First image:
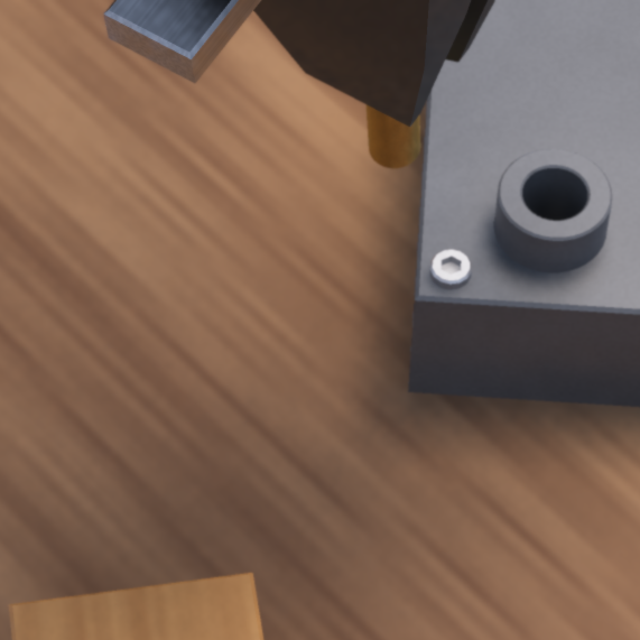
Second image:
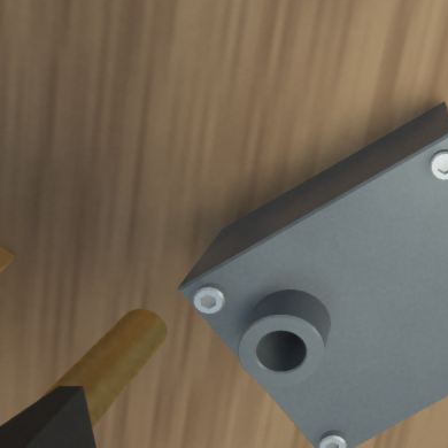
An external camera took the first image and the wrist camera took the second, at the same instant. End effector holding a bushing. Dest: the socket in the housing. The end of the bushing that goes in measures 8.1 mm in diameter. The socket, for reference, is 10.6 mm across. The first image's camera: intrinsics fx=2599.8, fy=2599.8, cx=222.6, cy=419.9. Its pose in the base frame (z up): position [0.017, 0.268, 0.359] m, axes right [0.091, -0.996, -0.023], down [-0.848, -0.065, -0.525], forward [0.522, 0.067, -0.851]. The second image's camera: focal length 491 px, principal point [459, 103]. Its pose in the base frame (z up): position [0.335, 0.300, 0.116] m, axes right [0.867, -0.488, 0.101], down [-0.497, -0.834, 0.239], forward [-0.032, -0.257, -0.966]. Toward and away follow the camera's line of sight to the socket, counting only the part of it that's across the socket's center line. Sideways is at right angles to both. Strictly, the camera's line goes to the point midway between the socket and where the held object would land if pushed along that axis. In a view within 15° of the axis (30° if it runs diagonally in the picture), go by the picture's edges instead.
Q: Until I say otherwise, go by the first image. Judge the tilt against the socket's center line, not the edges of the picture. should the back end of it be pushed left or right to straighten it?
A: right

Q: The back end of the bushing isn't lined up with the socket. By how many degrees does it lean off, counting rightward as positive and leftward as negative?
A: -3.0°

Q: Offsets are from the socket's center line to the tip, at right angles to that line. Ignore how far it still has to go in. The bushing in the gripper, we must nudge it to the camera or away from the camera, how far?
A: Away from the camera, 6.2 mm.

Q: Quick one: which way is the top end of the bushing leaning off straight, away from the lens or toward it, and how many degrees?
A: Toward the lens, 5.0°

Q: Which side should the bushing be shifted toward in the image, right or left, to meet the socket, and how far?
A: Right, 25.8 mm

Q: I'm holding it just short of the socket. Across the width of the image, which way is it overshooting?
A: To the left.

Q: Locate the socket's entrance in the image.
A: [555, 192]

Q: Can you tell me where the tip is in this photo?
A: [394, 146]

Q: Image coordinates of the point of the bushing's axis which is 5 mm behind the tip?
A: [393, 128]

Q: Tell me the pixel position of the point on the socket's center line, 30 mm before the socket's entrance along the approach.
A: [572, 73]

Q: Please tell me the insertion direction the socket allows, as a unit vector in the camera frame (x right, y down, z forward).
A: [0.02, 0.53, 0.85]

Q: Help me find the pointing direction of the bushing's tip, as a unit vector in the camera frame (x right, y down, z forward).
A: [0.09, 0.45, 0.89]

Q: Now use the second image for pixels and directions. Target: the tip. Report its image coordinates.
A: [143, 329]

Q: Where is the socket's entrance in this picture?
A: [280, 352]

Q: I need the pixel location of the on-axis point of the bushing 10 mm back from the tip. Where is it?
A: [102, 374]

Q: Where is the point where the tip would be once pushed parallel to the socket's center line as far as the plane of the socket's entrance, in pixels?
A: [185, 275]

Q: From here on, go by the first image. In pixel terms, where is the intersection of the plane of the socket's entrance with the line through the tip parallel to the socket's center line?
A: [391, 209]

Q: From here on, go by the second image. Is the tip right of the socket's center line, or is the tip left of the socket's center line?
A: left

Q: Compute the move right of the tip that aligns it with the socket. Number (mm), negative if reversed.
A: 24.9
